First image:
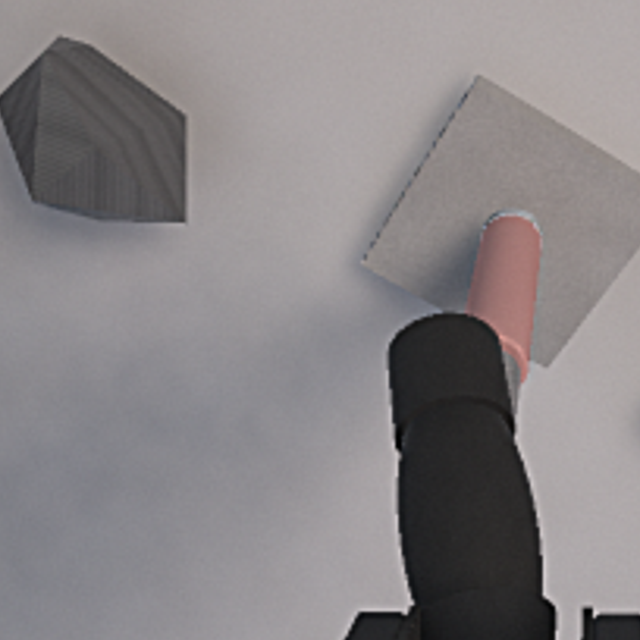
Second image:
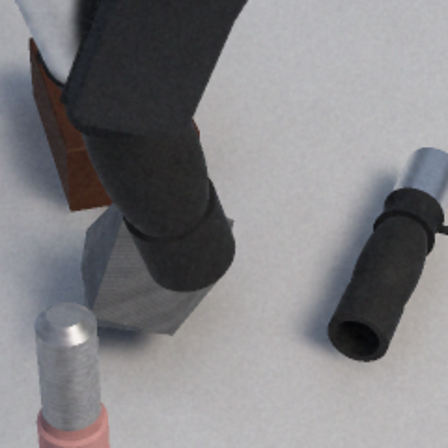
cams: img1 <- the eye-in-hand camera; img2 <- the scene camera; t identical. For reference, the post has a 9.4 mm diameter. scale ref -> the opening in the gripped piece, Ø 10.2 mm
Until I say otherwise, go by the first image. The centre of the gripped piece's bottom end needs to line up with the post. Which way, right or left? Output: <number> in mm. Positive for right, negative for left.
+6.6
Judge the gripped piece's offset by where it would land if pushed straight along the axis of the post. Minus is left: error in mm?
-6.6 mm
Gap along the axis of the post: 6.6 mm
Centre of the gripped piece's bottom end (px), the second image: (191, 253)
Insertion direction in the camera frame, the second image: [0.02, 0.81, 0.58]
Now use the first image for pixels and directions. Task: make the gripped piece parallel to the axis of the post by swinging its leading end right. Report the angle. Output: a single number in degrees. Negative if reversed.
+14
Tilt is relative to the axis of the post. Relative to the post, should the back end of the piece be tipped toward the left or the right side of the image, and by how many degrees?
Toward the left side, 14 degrees
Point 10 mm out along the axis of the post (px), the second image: (61, 264)
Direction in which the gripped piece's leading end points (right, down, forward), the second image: [0.26, 0.62, 0.74]
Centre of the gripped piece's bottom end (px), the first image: (444, 351)
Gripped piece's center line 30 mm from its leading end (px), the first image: (473, 561)
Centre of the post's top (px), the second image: (64, 314)
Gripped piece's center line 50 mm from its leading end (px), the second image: (92, 29)
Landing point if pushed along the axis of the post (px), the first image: (450, 325)
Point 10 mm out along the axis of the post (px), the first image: (470, 498)
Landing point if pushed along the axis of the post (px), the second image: (191, 286)
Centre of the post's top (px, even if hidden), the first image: (477, 453)
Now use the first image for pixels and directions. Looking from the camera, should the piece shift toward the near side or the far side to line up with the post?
Far side
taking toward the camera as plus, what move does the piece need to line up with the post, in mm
-18.8 mm
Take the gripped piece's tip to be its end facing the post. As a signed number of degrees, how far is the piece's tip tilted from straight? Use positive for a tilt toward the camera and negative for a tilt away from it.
+14°
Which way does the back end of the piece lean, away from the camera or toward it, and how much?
Away from the camera, 14 degrees.
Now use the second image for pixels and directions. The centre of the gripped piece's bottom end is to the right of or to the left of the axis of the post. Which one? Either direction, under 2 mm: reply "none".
Right
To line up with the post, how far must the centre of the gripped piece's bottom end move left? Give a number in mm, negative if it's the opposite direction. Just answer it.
+19.3
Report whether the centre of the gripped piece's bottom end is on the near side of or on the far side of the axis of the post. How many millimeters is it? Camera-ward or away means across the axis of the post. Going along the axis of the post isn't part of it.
Far side, 5.2 mm
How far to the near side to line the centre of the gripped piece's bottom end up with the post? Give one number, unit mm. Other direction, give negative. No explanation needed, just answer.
+5.2
